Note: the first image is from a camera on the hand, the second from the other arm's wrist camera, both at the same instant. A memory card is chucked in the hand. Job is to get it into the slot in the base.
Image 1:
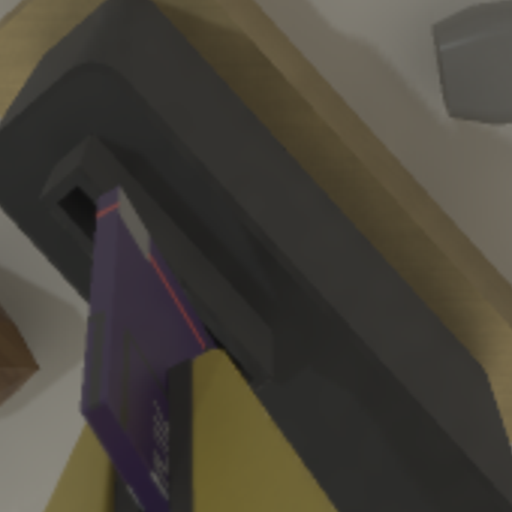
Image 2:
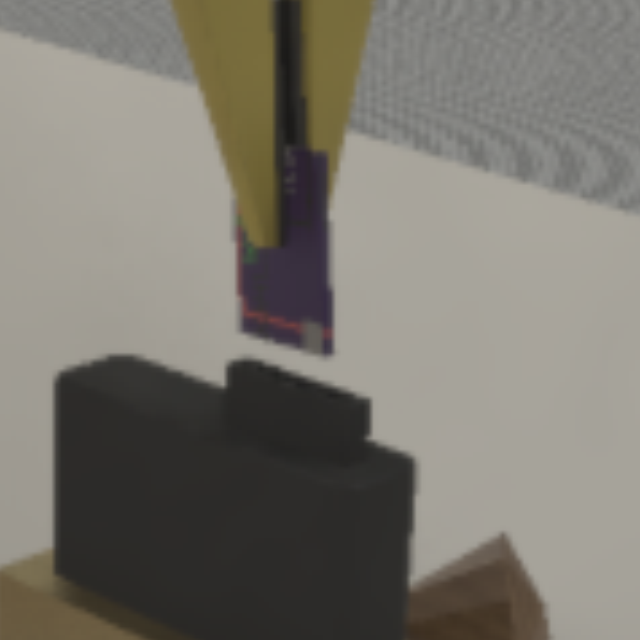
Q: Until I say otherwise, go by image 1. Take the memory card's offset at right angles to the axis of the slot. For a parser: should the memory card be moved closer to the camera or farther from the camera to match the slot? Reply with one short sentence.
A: It should be moved farther from the camera.
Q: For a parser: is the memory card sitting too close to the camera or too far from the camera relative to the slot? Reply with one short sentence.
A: It is too close to the camera.
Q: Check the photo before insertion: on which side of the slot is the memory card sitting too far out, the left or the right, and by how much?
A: The right, 1.9 mm
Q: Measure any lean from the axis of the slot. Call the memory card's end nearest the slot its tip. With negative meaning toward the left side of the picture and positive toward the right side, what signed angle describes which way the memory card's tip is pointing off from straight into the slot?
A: -5°
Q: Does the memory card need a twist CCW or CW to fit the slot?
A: It needs a 14° twist CCW.
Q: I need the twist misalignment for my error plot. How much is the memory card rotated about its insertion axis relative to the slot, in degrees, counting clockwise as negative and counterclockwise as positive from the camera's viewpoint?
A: -14°
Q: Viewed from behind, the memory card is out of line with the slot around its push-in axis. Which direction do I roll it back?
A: Counterclockwise
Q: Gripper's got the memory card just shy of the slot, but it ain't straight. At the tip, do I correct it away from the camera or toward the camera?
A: Away
